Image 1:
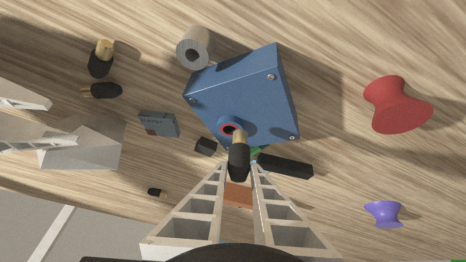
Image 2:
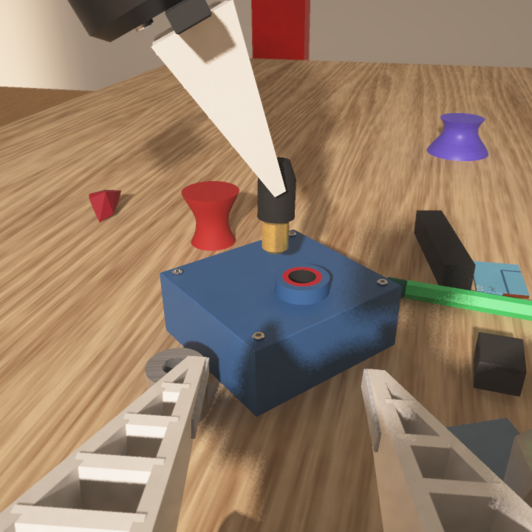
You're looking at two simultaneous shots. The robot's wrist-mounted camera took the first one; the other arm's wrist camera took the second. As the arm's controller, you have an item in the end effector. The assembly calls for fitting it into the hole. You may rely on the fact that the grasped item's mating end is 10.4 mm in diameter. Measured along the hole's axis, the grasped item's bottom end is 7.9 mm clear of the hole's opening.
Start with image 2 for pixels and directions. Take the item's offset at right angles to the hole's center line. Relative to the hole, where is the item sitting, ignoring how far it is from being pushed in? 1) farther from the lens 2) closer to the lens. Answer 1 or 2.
1

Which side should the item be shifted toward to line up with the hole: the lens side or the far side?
the lens side

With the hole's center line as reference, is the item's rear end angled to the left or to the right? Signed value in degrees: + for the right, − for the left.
1.4

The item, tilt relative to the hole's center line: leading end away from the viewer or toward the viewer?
Toward

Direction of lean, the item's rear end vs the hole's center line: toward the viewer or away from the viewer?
Away
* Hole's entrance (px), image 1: [229, 130]
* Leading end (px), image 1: [240, 131]
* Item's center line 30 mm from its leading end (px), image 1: [238, 170]
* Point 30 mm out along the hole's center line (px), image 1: [224, 163]
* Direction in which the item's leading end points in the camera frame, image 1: [0.06, -0.80, 0.60]
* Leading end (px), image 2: [275, 250]
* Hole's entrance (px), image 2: [302, 276]
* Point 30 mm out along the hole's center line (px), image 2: [303, 204]
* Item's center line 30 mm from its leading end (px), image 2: [277, 176]
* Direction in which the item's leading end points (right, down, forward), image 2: [-0.02, 0.91, 0.42]
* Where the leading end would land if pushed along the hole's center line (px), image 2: [275, 268]
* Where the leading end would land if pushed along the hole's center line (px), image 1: [241, 123]

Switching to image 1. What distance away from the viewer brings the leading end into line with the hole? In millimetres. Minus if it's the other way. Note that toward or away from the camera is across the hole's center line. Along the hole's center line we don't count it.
9.5

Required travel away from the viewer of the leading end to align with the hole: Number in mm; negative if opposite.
9.5
